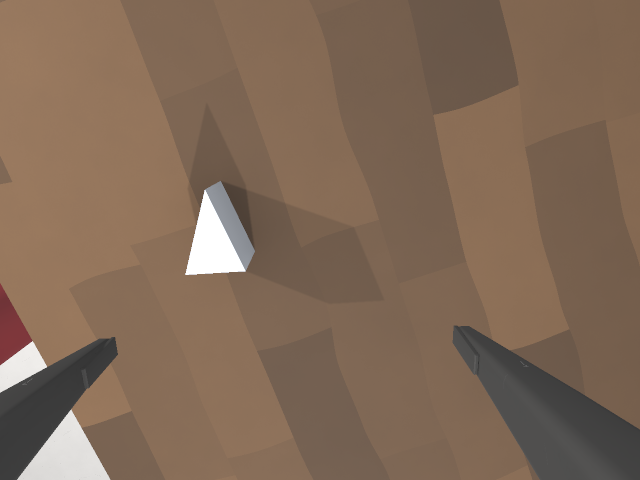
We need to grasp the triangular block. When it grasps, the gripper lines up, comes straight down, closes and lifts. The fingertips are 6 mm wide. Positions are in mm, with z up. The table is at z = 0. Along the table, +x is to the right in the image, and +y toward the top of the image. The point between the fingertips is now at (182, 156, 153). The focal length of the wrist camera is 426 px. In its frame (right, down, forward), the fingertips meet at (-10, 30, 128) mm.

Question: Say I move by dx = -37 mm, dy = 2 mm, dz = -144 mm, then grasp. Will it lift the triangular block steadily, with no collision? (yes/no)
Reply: yes

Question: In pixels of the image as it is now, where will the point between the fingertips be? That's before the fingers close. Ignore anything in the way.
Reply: (240, 227)
